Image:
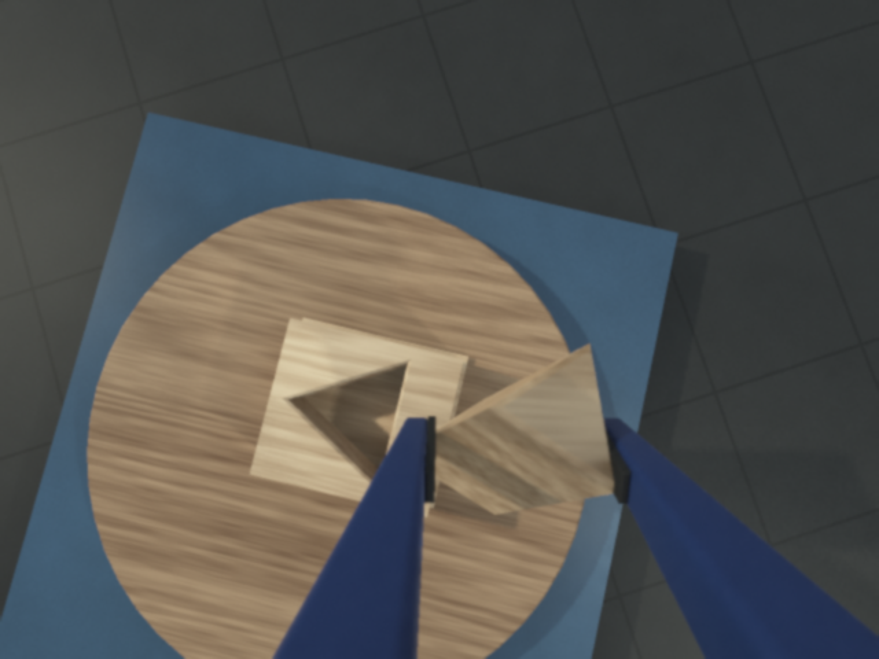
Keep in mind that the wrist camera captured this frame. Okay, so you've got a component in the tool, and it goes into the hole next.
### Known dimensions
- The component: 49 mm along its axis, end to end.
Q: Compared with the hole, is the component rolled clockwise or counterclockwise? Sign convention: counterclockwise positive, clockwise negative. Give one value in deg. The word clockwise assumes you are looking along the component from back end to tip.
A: 13

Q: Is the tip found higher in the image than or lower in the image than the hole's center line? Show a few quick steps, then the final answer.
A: Tip at [457, 455], hole at [357, 416]
Gap along the axis ≈ 10.7 mm
Pushed straight in, it lands at [456, 450]
Its miss has a component of 34.1 px down in the image
Scale that way ≈ 3.48 px/mm
Offset = 34.1 / 3.48 = 9.8 mm
Final answer: Lower

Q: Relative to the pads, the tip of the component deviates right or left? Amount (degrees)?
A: Left, 25 degrees

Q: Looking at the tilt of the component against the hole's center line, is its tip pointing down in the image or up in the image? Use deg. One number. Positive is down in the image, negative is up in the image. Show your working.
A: Tip at [457, 455]
30 mm back along its center line: [517, 431]
If it were straight, that would be at [461, 474]
The difference has a component of 40.0 px up in the image
At about 4.57 px/mm, that's 40.0 / 4.57 = 8.8 mm
Its back end leans asin(8.8 / 30) = 17° that way, so its tip points down in the image
Final answer: 17

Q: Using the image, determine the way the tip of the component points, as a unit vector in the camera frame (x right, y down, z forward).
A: [-0.43, 0.36, 0.83]

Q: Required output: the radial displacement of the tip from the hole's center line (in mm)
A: 30.5 mm
